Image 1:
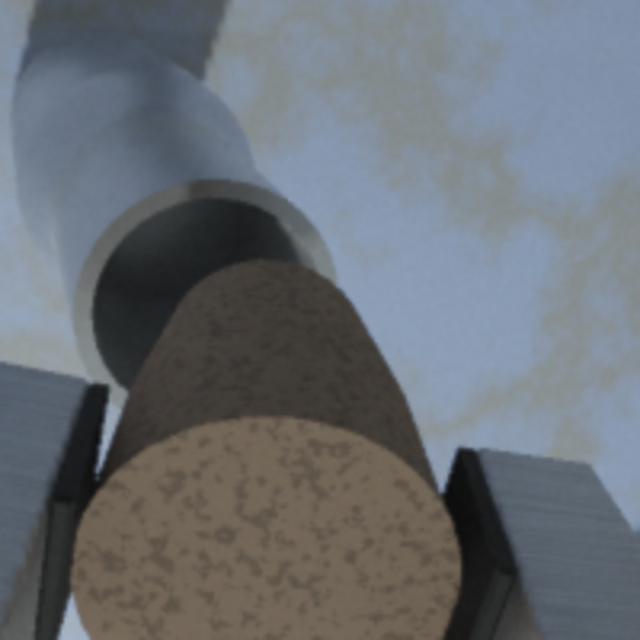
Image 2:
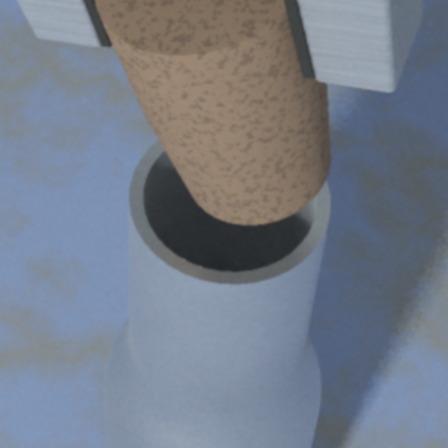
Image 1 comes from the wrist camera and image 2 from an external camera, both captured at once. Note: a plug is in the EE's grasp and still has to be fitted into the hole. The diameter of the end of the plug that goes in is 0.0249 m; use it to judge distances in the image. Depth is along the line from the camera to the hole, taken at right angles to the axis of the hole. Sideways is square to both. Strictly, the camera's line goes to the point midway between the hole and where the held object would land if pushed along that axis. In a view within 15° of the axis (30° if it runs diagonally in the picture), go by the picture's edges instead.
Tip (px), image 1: (266, 356)
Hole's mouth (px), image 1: (208, 311)
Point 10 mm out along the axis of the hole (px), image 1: (228, 346)
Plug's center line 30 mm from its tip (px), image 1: (265, 517)
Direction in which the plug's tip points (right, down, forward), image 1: [0.01, -0.29, 0.96]
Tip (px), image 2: (258, 164)
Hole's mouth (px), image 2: (229, 197)
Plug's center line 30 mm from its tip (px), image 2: (214, 22)
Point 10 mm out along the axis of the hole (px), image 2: (233, 158)
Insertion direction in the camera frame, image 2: [0.01, 0.61, 0.79]
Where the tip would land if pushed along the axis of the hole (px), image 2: (253, 207)
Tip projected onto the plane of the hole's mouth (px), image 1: (241, 318)
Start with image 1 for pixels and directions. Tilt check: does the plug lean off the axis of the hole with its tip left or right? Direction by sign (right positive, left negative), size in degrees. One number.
12.8
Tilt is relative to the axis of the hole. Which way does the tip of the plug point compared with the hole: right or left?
Right
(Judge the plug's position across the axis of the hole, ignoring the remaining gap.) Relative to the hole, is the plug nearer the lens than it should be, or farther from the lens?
Farther
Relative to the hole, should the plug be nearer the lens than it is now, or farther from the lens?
Nearer
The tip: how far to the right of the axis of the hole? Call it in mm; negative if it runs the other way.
2.7
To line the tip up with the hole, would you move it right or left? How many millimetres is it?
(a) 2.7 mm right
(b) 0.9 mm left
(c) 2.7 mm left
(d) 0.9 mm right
c
